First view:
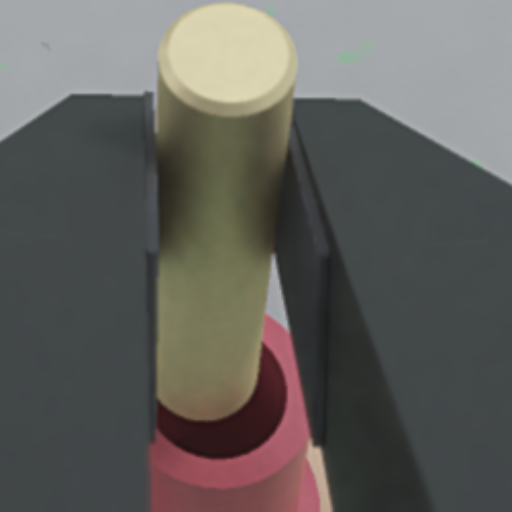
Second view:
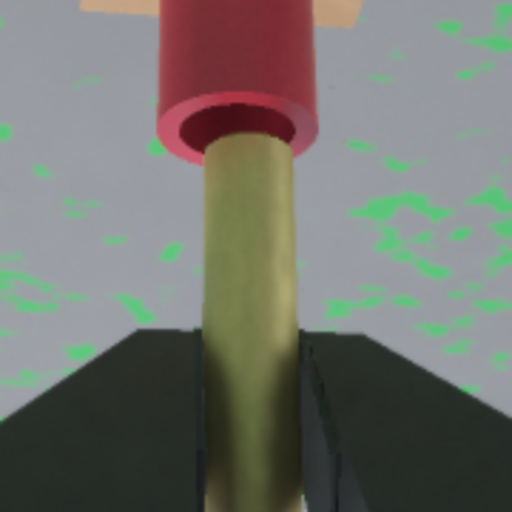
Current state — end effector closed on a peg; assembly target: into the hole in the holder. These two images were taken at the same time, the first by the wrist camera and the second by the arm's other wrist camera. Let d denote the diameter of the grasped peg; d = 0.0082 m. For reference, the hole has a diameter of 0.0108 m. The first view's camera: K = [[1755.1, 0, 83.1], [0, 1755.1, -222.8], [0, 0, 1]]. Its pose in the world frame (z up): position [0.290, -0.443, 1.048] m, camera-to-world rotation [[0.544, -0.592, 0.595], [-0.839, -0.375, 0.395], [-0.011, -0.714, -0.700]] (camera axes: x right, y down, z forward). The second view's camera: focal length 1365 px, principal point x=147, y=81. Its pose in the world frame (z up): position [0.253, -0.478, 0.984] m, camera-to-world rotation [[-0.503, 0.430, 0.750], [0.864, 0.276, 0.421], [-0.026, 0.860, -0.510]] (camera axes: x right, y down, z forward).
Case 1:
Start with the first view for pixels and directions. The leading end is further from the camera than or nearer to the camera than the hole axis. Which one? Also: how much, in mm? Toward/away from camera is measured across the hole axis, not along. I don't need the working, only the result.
0.6 mm further

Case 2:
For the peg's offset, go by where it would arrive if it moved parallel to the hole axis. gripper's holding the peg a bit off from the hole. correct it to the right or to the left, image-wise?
to the right

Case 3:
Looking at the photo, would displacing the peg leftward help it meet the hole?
No

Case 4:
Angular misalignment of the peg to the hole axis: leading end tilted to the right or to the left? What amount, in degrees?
0°

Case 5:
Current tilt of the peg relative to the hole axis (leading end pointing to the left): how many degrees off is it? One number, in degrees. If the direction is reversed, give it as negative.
0

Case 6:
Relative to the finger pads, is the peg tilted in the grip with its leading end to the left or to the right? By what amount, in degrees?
0°

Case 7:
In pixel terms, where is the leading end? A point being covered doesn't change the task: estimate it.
x=201, y=371

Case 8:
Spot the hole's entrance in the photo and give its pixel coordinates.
x=215, y=389

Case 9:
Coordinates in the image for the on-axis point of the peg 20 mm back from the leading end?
x=213, y=228

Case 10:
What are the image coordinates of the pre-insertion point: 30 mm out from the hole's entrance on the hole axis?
x=235, y=164

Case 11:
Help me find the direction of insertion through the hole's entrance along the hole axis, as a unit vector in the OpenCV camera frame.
[0.01, 0.71, 0.70]

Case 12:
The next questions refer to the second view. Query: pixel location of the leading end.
x=248, y=149

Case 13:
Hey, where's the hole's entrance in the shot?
x=237, y=132

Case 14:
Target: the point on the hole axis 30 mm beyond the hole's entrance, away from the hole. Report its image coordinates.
x=239, y=459

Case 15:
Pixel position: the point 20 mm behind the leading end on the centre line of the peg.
x=250, y=359

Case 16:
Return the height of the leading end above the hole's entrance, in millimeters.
1.4

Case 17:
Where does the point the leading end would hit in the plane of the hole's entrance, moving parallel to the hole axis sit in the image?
x=248, y=136

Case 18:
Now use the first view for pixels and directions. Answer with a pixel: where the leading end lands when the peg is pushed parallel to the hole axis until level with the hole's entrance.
x=200, y=380
